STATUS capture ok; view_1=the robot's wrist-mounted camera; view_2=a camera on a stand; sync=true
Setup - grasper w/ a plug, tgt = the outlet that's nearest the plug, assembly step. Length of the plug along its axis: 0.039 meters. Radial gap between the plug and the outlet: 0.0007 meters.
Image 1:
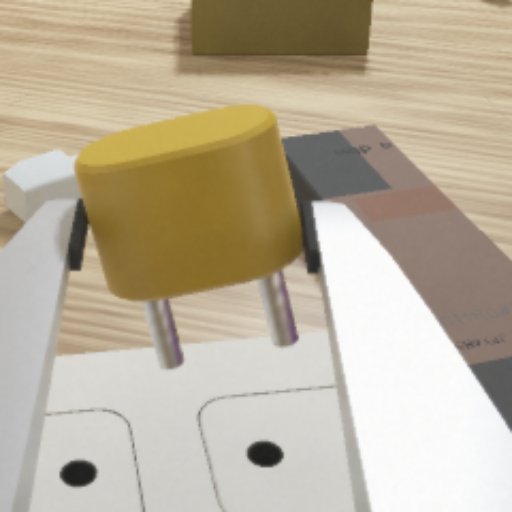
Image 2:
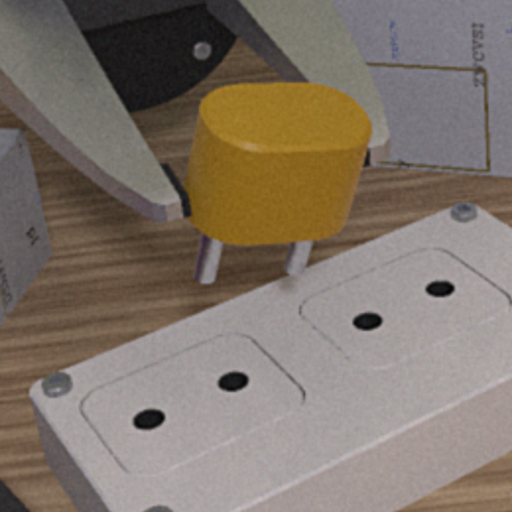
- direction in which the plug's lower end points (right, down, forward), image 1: [0.25, 0.93, 0.26]
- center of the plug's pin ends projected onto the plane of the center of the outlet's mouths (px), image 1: x=226, y=459
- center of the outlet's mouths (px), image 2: x=191, y=400

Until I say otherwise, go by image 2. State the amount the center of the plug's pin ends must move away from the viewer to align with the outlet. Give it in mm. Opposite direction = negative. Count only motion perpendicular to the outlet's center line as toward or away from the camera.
-6.7

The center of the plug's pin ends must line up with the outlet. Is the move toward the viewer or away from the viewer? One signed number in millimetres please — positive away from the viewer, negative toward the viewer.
-6.7
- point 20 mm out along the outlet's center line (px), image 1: x=325, y=358
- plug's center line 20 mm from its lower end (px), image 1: x=200, y=243
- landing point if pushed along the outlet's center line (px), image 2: x=262, y=367
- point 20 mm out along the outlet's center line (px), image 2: x=177, y=318

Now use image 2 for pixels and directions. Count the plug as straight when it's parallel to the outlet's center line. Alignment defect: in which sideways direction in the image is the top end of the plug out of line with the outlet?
Right

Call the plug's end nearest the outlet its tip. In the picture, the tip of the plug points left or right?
left
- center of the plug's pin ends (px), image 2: x=249, y=274
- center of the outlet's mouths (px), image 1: x=317, y=448
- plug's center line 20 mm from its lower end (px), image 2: x=268, y=193
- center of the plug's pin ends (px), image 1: x=229, y=354

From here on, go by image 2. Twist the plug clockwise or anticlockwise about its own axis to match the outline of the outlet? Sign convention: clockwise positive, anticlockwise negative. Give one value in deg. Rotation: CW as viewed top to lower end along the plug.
-10

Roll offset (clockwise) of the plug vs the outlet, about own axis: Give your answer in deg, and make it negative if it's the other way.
10

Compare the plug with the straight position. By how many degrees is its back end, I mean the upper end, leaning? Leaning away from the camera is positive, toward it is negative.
-8°

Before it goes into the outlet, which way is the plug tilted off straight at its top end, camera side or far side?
Camera side

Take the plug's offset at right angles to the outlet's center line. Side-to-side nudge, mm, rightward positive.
-15.1 mm

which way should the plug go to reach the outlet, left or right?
left
